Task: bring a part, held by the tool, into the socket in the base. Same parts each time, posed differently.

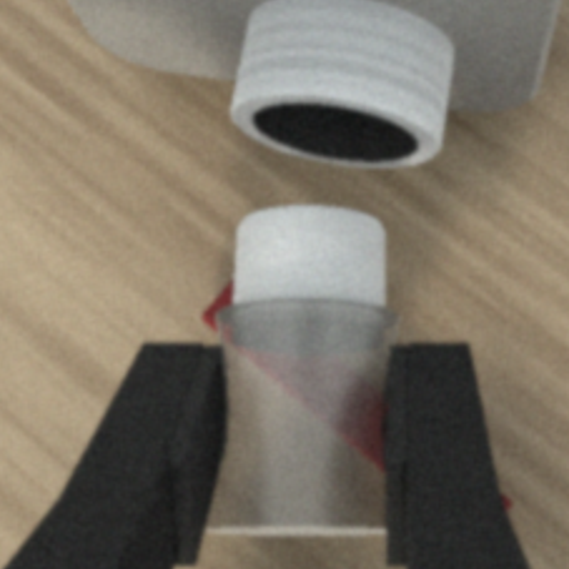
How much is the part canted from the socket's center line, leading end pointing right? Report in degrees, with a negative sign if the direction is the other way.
-7.9
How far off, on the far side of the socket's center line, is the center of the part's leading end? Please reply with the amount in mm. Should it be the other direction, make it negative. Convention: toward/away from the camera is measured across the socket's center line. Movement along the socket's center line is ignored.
6.2
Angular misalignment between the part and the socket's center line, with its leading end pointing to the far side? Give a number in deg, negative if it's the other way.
2.5
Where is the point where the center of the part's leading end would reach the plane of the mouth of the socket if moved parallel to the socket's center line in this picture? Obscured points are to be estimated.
[325, 147]
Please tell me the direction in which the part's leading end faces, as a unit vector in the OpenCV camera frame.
[0.00, -0.93, 0.36]

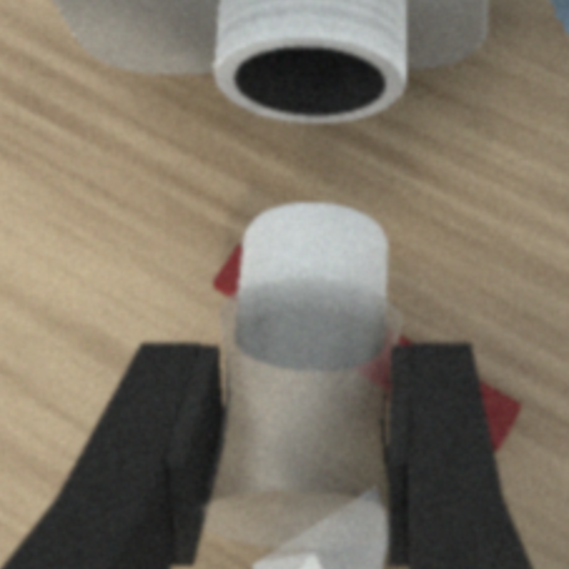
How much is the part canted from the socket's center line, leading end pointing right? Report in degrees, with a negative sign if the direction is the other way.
1.1
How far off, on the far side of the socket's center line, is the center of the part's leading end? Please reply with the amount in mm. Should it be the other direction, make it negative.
-0.7
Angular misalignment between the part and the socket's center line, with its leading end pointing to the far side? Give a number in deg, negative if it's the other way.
8.8
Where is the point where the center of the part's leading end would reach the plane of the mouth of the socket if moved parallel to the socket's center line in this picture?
[322, 81]
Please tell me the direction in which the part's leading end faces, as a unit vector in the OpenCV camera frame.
[0.01, -0.82, 0.57]

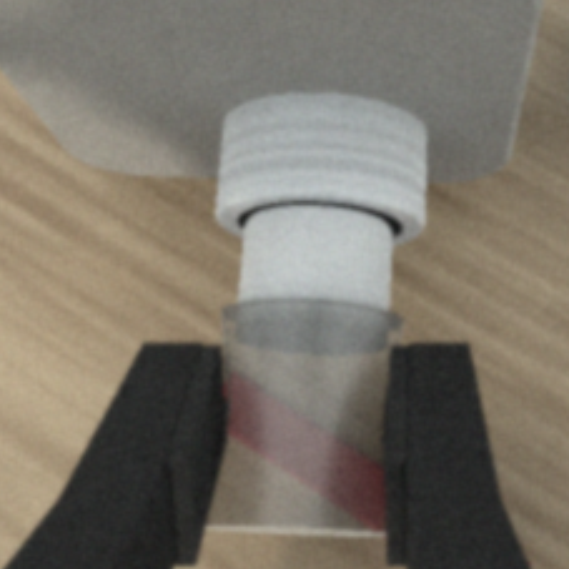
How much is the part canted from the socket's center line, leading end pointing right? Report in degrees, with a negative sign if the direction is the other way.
0.6
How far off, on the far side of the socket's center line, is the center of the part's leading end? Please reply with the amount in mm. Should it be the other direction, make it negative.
-1.3
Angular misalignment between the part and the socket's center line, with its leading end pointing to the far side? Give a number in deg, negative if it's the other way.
-0.4
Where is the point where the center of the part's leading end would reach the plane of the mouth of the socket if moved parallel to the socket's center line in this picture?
[319, 222]
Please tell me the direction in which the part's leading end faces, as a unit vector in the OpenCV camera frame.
[0.04, -0.93, 0.36]

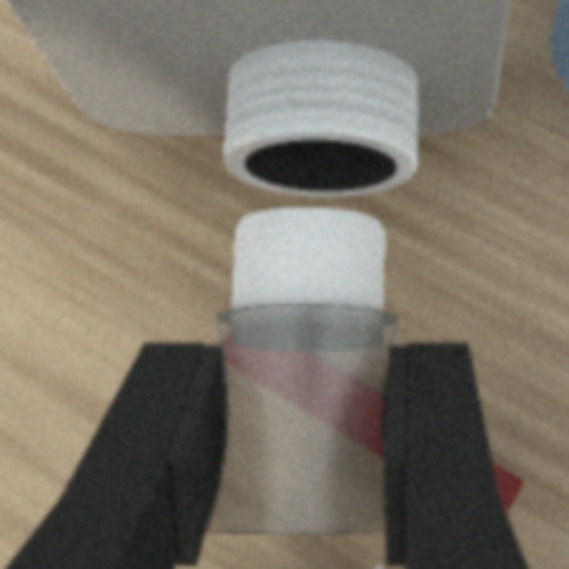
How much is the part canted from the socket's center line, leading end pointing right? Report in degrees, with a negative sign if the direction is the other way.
-0.5
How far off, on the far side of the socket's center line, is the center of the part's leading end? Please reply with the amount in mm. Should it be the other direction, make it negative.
-11.2
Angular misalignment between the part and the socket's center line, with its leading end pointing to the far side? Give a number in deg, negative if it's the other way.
-3.8
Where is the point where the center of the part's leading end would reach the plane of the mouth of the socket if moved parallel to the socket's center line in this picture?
[313, 138]
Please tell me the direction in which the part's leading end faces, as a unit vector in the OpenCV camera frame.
[0.00, -0.95, 0.31]

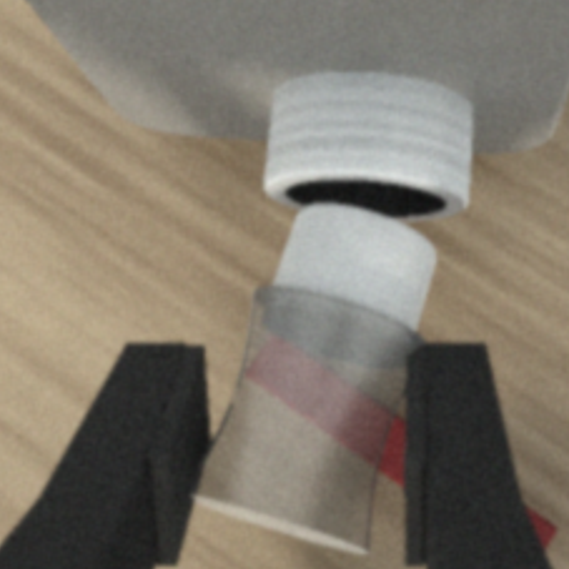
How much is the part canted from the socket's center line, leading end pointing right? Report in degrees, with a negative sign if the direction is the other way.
12.7
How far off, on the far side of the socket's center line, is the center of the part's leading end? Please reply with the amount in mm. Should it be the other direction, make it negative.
-2.0
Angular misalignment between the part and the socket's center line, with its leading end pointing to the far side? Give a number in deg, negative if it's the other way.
5.8
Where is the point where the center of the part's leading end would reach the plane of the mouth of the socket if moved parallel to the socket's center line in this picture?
[371, 196]
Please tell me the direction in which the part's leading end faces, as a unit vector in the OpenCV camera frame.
[0.28, -0.88, 0.39]

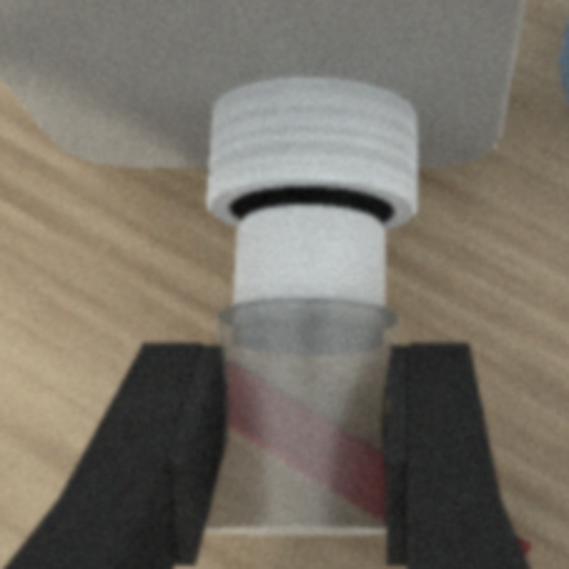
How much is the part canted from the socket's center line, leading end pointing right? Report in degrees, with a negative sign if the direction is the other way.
0.0
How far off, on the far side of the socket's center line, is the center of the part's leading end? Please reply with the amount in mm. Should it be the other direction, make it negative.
0.0
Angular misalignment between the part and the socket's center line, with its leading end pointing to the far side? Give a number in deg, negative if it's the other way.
0.0
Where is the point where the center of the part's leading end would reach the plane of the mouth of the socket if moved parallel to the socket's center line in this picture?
[312, 211]
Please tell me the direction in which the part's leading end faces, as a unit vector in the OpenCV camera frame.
[0.00, -0.93, 0.36]

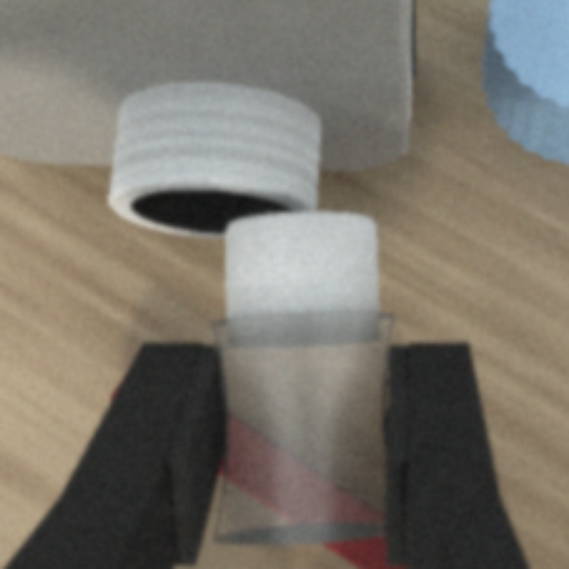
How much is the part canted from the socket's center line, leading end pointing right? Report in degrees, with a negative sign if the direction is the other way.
-5.1
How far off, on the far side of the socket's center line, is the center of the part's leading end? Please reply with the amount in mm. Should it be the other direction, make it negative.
-7.8
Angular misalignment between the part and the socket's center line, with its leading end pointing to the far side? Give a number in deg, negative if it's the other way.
-6.8
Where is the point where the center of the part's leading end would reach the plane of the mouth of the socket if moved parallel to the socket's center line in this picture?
[302, 202]
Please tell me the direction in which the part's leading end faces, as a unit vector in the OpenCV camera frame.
[-0.05, -0.97, 0.23]

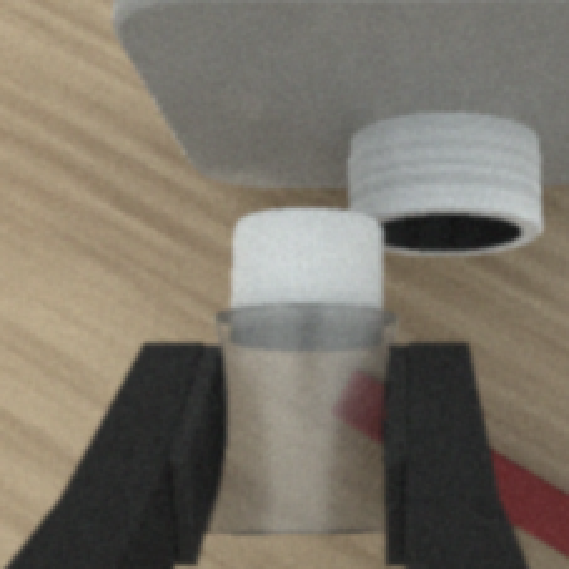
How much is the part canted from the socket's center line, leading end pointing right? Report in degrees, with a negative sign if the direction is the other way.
-0.4
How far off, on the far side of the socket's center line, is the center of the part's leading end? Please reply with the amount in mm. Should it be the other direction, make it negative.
-13.8
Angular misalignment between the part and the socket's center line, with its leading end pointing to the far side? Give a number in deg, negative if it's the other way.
-2.1
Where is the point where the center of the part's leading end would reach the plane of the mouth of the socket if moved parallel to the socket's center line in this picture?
[309, 206]
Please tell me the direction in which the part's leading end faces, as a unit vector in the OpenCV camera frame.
[-0.01, -0.95, 0.31]
